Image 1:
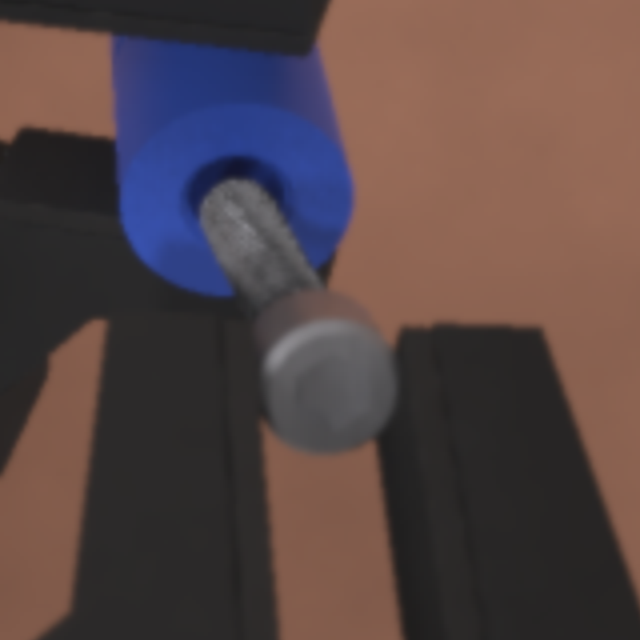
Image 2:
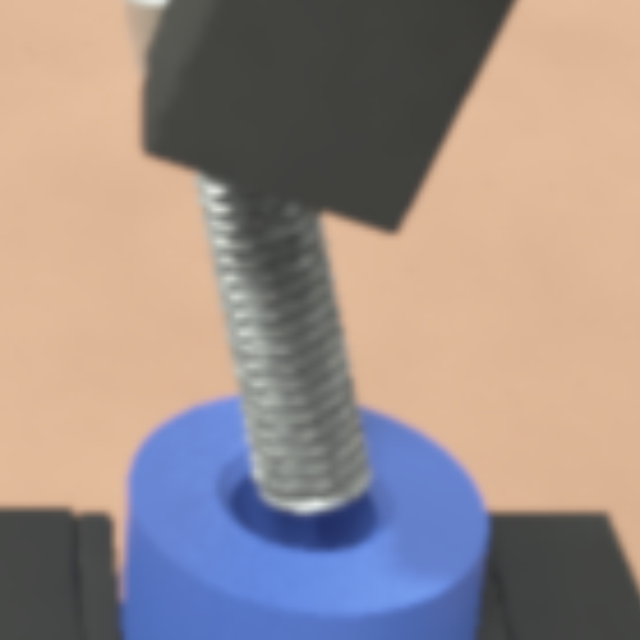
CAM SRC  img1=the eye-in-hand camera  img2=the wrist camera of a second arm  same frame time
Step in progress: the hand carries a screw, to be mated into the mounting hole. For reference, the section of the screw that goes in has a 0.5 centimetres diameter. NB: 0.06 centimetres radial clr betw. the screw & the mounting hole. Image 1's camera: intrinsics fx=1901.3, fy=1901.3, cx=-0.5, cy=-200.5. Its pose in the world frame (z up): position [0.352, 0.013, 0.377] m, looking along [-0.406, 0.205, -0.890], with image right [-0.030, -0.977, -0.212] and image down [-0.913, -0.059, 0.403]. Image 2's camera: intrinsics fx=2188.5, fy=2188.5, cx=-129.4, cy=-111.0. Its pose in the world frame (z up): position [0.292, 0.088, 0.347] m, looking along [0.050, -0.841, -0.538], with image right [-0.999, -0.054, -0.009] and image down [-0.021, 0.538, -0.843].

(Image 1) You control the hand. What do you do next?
Tilt the screw's back end 8.4 deg to the left and 12.2 deg further from the camera, pivoting on its leading end. Then slide it straight in.
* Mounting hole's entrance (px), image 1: (237, 202)
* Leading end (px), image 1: (237, 213)
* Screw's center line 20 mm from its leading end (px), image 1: (314, 359)
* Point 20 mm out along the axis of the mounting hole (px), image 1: (271, 419)
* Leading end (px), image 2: (314, 482)
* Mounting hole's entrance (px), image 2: (305, 495)
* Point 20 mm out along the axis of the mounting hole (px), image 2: (342, 74)
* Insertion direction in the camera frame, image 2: [0.00, 0.93, 0.37]
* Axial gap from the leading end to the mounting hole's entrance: 0.0007 m
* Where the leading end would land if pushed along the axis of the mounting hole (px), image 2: (313, 496)
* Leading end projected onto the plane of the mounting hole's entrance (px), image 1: (236, 206)
